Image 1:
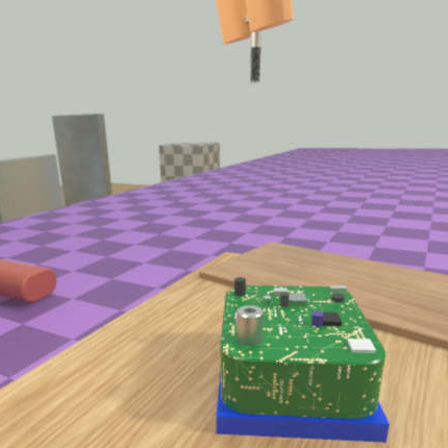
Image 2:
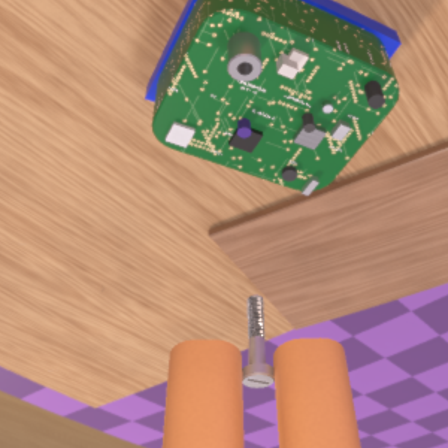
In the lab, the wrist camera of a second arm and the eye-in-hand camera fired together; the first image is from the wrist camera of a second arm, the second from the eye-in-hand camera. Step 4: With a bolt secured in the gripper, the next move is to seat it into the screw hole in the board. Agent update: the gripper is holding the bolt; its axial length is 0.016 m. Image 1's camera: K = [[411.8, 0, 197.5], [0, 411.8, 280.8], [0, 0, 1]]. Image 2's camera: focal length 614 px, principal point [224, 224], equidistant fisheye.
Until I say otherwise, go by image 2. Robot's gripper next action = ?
It's lined up and straight, so slide it straight in.
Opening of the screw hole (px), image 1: [249, 310]
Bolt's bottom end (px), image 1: [254, 82]
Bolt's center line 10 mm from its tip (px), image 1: [256, 41]
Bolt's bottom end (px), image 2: [255, 299]
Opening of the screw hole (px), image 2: [245, 68]
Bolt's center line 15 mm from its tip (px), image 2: [257, 373]
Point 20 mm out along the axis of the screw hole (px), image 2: [247, 117]
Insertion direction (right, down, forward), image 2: [0.00, -0.76, 0.65]
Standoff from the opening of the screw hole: 7.06 cm
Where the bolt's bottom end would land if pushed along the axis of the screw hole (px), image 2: [245, 69]
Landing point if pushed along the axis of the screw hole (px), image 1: [250, 310]

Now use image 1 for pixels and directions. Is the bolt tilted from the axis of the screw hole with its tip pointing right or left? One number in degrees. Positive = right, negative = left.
0

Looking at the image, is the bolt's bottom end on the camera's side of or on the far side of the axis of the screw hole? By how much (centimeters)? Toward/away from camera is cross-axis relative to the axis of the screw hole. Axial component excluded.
Far side, 0.01 cm
